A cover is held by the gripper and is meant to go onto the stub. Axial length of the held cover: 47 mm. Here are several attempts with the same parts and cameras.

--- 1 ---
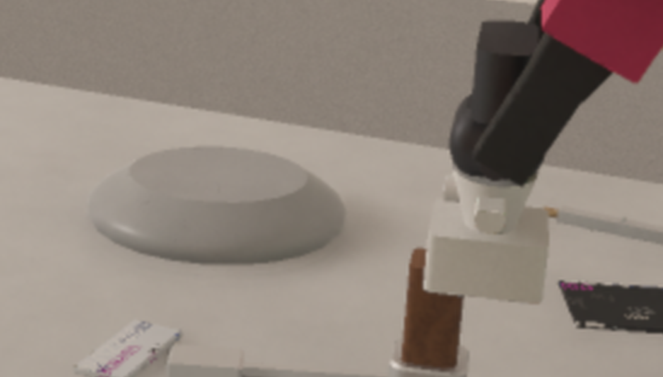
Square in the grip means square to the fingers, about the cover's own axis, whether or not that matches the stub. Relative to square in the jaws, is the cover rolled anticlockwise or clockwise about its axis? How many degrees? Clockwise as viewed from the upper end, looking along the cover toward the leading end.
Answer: 0°
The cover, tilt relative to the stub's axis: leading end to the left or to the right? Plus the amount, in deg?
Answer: 0°
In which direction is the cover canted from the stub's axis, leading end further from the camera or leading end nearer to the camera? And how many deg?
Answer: 0°
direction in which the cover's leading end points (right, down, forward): [-0.04, 0.95, 0.29]

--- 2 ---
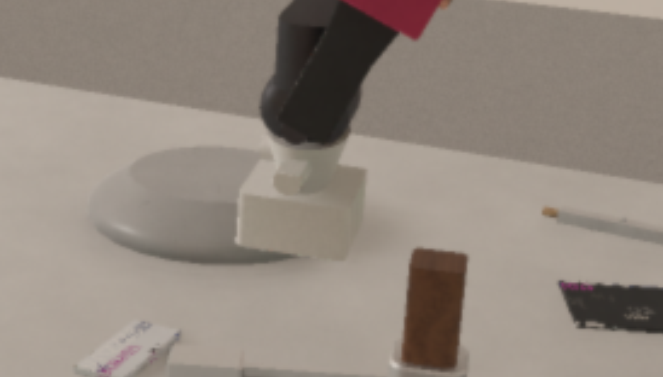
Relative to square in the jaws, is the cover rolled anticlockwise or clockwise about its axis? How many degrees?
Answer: 5° clockwise
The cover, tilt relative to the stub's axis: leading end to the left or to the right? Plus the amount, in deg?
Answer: 1° left
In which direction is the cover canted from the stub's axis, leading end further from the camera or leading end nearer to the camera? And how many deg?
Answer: 4° further
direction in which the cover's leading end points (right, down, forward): [-0.06, 0.93, 0.36]

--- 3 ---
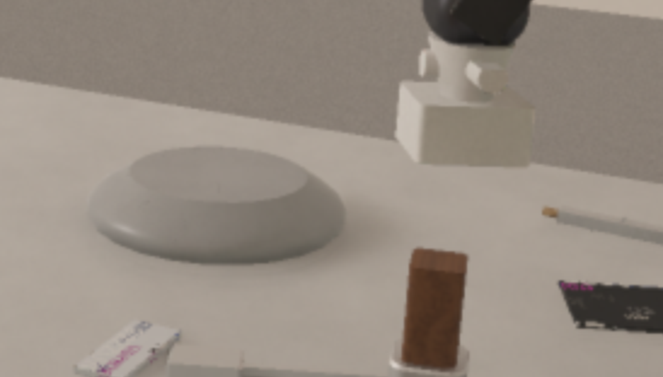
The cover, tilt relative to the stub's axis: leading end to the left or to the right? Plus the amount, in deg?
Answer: 0°
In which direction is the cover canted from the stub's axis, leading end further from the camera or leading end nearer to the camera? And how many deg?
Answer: 3° nearer
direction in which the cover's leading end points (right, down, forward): [-0.06, 0.97, 0.24]

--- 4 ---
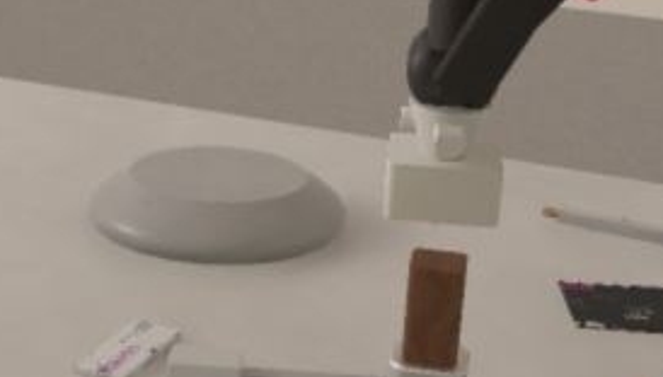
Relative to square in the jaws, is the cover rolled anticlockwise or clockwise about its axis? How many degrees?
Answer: 0°
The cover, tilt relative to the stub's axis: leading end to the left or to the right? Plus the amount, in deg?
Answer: 0°
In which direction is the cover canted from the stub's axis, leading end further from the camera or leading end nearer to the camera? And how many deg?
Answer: 0°
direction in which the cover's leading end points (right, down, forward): [-0.05, 0.96, 0.29]
